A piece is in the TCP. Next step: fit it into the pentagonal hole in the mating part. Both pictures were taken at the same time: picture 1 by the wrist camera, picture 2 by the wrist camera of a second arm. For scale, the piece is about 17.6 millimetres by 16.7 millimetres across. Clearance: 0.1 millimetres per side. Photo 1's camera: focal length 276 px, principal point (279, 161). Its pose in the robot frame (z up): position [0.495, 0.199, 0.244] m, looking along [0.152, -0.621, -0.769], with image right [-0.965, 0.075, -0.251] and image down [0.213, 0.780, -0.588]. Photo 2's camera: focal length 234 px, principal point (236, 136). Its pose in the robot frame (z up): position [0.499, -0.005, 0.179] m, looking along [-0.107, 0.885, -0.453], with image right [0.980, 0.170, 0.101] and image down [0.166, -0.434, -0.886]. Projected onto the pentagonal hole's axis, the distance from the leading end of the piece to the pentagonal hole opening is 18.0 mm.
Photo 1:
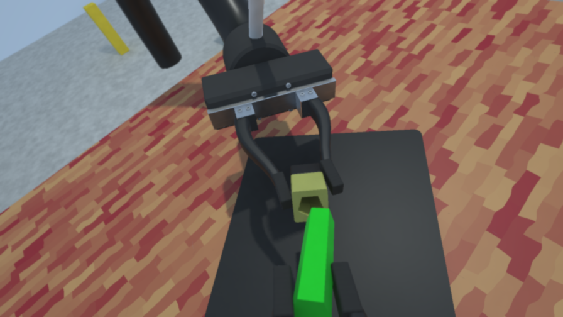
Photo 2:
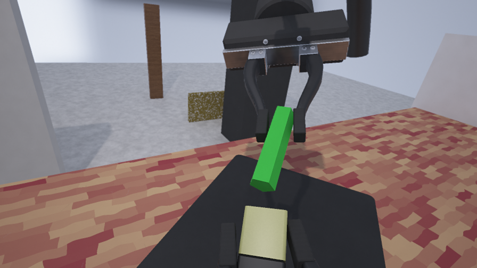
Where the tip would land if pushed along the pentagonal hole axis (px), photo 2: (258, 212)
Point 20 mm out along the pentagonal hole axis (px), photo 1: (313, 223)
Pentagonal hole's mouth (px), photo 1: (310, 206)

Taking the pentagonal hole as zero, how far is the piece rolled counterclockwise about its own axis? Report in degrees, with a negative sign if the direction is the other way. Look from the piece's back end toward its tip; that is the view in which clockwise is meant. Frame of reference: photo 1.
-3.1

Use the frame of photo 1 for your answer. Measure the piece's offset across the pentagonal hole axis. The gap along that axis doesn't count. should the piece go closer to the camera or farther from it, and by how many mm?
farther from the camera, 2.4 mm
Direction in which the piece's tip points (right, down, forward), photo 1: [0.19, -0.42, 0.88]
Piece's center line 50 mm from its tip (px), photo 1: (313, 281)
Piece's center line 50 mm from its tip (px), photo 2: (279, 128)
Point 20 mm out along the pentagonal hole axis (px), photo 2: (269, 185)
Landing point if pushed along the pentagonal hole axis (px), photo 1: (317, 202)
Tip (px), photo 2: (261, 185)

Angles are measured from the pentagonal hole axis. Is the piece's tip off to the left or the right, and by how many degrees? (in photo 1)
The right, 10.3°
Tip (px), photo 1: (320, 217)
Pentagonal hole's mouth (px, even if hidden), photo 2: (266, 215)

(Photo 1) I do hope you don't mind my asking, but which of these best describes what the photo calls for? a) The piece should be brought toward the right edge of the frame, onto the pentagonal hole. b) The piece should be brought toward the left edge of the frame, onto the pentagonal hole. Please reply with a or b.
b

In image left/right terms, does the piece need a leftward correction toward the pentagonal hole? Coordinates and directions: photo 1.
Yes

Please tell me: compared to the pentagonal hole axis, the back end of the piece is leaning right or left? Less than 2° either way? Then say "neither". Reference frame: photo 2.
Right

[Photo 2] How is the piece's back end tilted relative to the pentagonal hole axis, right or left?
Right
